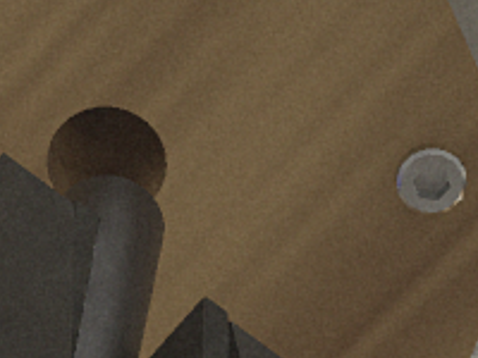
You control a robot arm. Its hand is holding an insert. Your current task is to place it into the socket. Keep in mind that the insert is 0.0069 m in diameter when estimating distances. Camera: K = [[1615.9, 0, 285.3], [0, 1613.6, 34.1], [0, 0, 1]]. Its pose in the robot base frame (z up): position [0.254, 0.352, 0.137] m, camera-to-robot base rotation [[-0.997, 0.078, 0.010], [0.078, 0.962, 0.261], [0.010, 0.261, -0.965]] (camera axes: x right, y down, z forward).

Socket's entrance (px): (106, 163)
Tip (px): (108, 226)
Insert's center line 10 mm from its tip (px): (85, 309)
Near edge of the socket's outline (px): (121, 108)
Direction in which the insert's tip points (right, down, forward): [0.03, -0.35, 0.94]
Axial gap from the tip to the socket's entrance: 18.0 mm
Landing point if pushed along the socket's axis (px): (132, 132)
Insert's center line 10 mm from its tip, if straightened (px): (91, 294)
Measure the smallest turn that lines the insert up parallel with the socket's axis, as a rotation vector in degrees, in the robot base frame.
[5, -2, 0]
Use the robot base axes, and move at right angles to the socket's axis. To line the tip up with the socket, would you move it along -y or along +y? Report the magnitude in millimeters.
2.2 mm +y
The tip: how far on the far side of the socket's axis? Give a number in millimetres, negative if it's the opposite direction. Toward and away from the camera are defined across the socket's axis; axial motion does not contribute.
-2.8
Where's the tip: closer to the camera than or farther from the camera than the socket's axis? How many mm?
2.8 mm closer
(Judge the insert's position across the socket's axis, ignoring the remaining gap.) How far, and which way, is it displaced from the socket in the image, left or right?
1.2 mm right
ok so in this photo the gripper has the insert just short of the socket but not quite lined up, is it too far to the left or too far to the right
too far to the right
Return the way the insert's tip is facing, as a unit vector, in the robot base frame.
[-0.04, -0.09, -1.00]
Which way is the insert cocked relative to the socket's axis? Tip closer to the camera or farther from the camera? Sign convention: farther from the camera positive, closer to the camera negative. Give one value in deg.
-5.7
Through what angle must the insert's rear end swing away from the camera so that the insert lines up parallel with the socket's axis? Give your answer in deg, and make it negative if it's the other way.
-5.7
